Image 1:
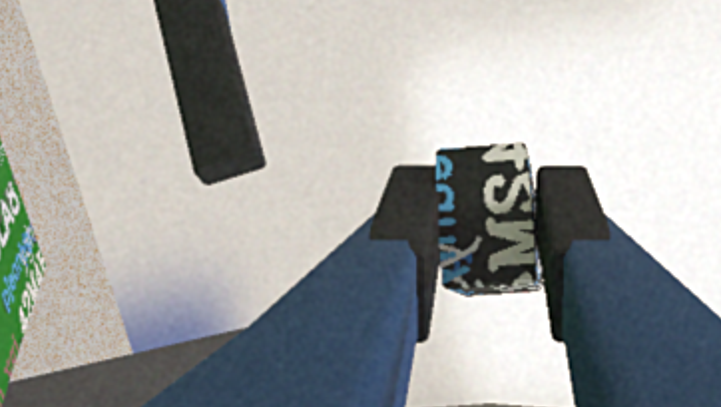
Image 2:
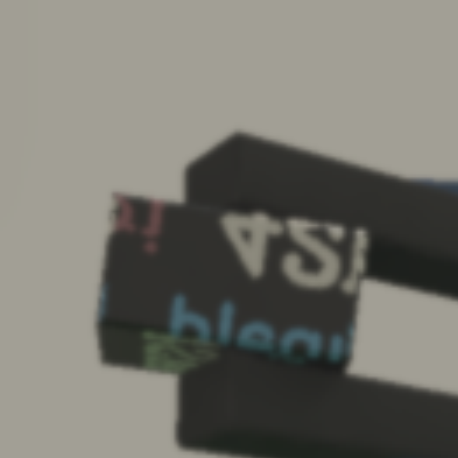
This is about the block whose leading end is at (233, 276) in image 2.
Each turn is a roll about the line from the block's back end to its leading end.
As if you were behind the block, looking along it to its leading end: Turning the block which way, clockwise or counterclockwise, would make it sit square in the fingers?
clockwise

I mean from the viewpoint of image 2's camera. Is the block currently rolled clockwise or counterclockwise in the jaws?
clockwise
